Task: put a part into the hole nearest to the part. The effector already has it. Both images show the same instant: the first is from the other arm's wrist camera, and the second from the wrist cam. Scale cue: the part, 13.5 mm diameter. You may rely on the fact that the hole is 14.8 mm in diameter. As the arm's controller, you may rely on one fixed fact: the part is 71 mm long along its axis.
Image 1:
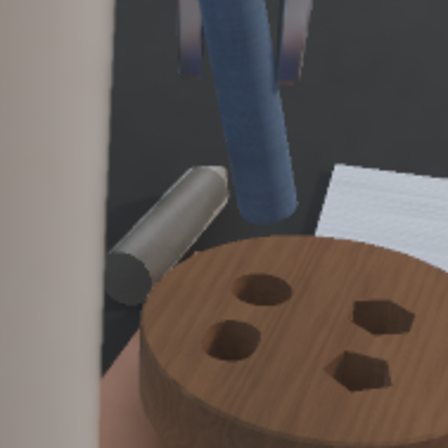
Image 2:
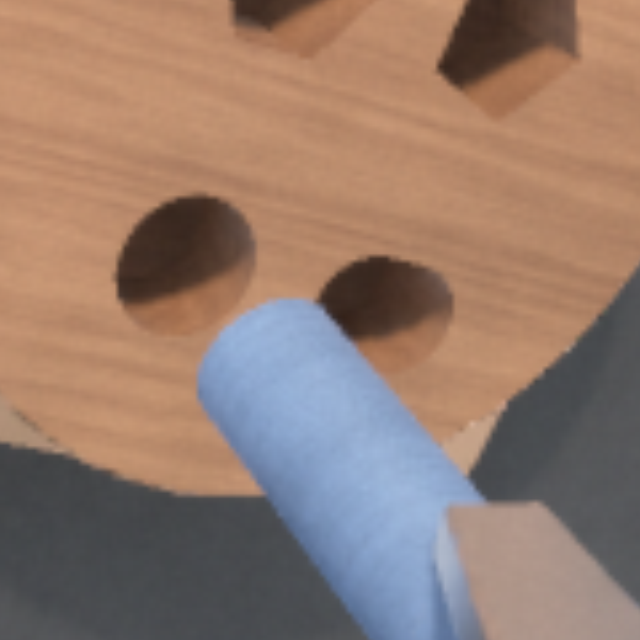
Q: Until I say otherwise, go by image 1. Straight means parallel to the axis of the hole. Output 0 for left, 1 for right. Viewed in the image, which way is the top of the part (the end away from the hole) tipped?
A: 0

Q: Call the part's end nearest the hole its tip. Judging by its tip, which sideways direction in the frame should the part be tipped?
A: Left

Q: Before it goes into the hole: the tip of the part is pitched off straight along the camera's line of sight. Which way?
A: Away from the lens

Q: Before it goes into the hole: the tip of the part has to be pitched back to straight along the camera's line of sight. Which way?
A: Toward the lens
